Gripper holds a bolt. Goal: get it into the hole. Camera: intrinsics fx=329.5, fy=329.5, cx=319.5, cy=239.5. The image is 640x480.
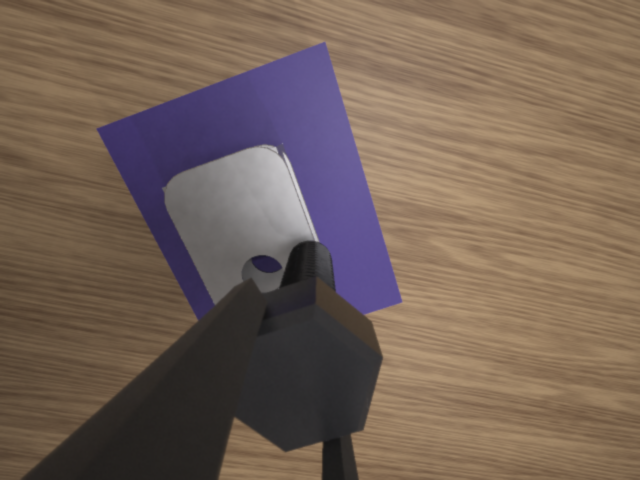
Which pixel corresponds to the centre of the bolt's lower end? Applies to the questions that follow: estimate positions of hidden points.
[310, 260]
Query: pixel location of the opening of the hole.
[262, 274]
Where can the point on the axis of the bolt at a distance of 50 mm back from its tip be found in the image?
[305, 310]
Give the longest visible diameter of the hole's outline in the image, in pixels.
43 px
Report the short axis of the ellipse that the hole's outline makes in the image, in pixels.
39 px
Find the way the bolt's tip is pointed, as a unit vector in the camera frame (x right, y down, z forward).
[0.00, -0.24, 0.97]
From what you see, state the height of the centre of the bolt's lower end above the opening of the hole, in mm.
12 mm
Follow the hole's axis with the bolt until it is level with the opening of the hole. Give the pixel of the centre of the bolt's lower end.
[310, 251]
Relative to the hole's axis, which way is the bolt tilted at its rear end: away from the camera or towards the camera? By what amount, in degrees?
Towards, 3.5°
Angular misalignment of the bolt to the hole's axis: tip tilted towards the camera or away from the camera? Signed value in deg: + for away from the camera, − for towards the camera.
3.5
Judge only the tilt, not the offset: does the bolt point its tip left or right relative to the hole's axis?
Right
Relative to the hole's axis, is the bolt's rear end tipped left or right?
Left
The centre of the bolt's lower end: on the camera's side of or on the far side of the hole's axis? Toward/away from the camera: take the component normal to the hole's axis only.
Camera's side
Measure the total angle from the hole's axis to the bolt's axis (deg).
4.5°
